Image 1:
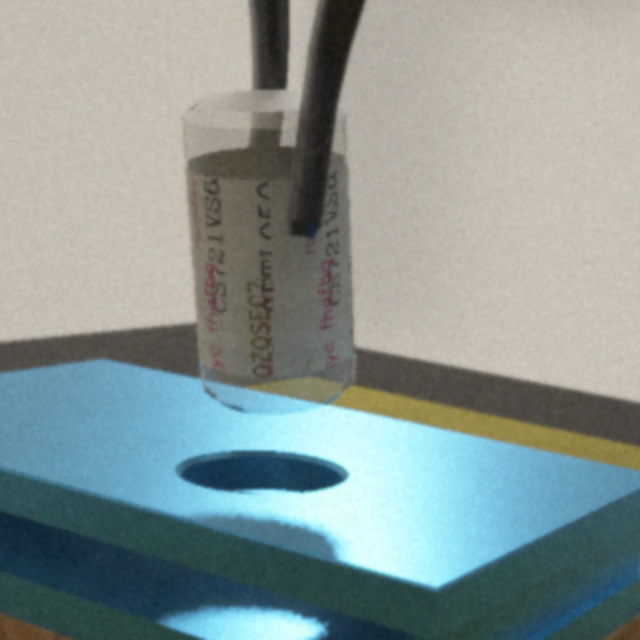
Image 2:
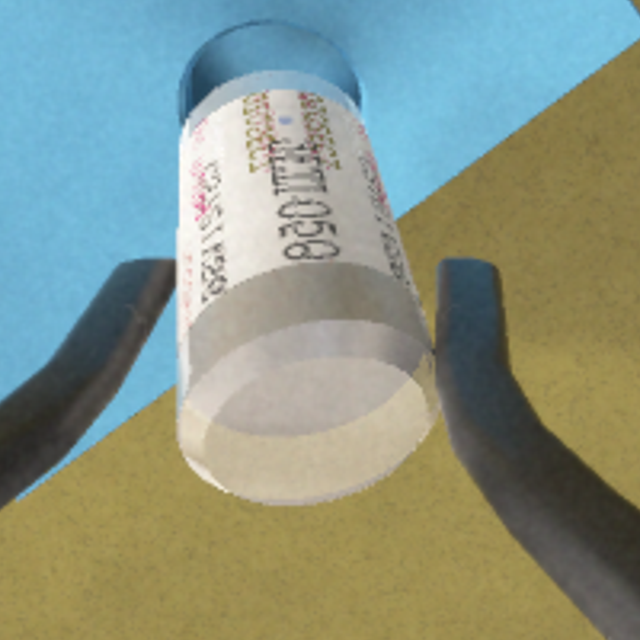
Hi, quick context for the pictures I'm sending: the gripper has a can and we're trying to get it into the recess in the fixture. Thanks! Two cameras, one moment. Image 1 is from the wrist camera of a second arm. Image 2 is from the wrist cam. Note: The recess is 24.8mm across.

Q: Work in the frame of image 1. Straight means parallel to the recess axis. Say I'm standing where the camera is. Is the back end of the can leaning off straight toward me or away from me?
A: Toward
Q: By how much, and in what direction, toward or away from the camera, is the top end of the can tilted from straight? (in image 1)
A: 10.3° toward the camera
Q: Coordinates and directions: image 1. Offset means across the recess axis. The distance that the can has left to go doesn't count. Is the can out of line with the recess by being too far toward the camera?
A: Yes
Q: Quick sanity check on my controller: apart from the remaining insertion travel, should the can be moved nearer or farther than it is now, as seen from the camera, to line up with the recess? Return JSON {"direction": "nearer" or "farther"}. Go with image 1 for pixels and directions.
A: {"direction": "farther"}
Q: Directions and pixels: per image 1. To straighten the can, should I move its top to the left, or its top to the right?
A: Top to the right
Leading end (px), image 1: [279, 390]
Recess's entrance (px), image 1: [263, 471]
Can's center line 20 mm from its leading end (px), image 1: [272, 265]
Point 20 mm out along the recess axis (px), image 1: [270, 343]
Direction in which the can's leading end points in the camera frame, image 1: [-0.01, 0.95, 0.33]
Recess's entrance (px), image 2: [273, 109]
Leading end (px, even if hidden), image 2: [274, 140]
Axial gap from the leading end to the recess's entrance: 12.9 mm
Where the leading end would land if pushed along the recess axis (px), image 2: [281, 98]
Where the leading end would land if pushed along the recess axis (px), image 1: [275, 472]
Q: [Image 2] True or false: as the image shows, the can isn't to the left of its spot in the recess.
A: True
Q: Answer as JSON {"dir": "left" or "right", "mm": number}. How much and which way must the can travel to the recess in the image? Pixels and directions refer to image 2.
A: {"dir": "left", "mm": 0.8}
